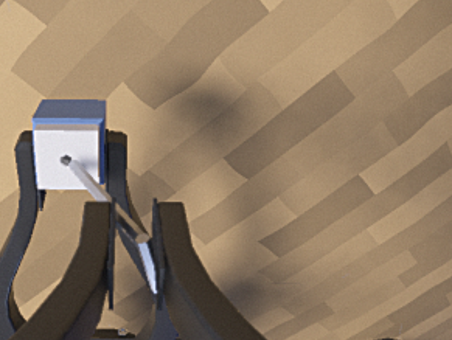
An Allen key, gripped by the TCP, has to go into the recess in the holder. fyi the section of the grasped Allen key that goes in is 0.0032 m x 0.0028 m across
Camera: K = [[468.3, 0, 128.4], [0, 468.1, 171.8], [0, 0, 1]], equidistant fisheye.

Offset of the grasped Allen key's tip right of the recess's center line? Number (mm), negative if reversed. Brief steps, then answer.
Tip at (73,164), recess at (66,160)
Gap along the axis ≈ 1.4 mm
Pushed straight in, it lands at (73,162)
Its miss has a component of 7.1 px right
Scale that way ≈ 3.54 px/mm
Offset = 7.1 / 3.54 = 2.0 mm
=> 2.0

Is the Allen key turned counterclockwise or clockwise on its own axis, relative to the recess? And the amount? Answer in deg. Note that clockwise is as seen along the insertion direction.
Unclear from this view: probably between 8 deg counterclockwise and 43 deg counterclockwise. A closer look or another angle would help.

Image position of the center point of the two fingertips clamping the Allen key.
(133,216)

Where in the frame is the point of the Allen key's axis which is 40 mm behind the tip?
(140,239)

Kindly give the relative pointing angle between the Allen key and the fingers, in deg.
26 deg

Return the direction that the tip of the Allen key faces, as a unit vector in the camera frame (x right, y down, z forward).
[-0.45, -0.41, 0.79]
